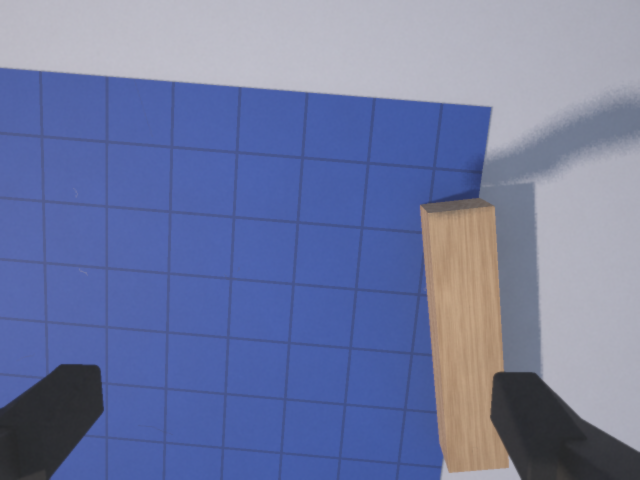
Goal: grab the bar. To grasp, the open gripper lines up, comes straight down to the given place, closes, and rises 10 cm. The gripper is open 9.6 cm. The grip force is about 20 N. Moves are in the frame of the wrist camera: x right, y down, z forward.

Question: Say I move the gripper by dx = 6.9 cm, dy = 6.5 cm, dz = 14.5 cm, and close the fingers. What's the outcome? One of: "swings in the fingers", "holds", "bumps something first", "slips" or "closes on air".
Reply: holds
